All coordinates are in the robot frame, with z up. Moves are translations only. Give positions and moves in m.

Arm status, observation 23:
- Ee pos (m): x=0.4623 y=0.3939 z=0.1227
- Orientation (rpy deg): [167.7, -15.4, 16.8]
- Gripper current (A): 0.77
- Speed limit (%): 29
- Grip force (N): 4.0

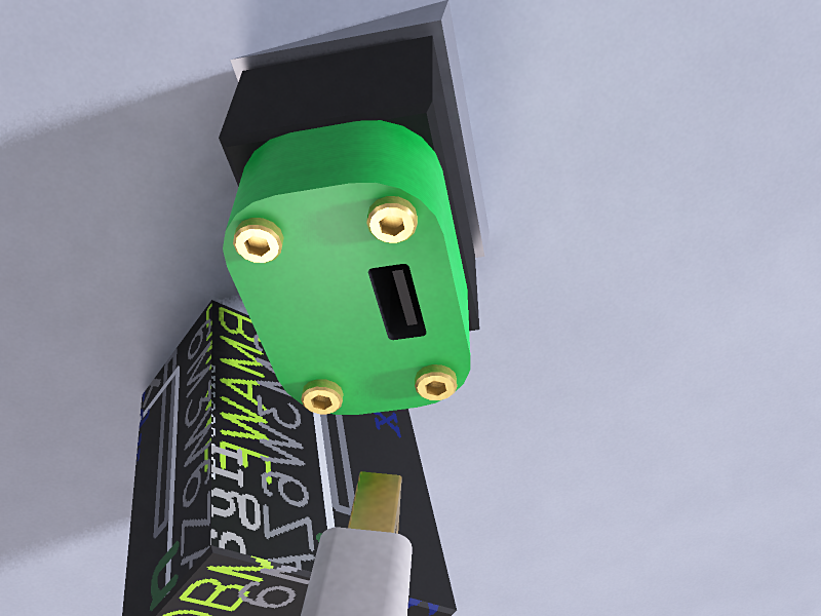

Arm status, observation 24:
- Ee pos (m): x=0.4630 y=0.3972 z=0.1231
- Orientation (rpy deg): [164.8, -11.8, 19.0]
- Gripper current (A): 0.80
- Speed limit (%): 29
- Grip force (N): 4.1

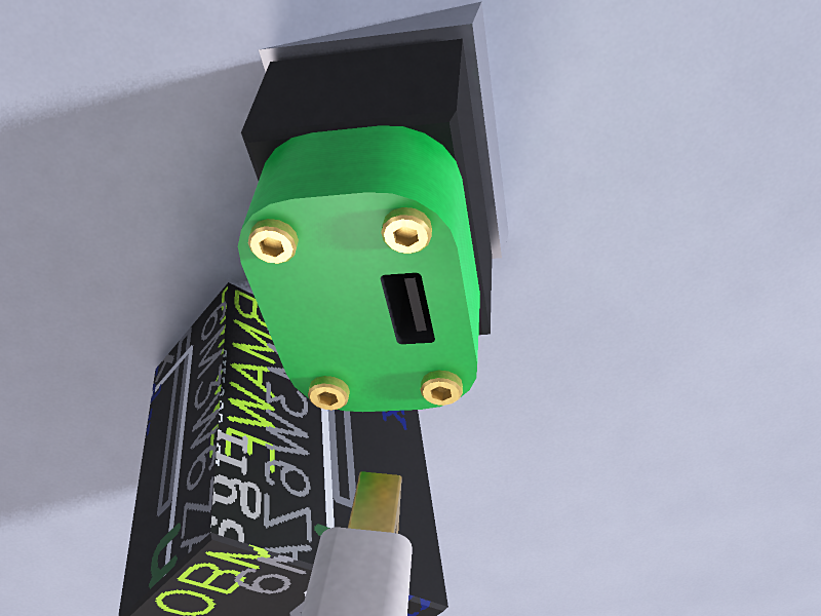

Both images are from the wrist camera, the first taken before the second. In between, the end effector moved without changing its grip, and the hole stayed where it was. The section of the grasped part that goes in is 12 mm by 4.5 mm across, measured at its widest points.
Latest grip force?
4.1 N
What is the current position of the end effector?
x=0.4630 y=0.3972 z=0.1231
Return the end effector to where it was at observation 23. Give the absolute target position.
x=0.4623 y=0.3939 z=0.1227
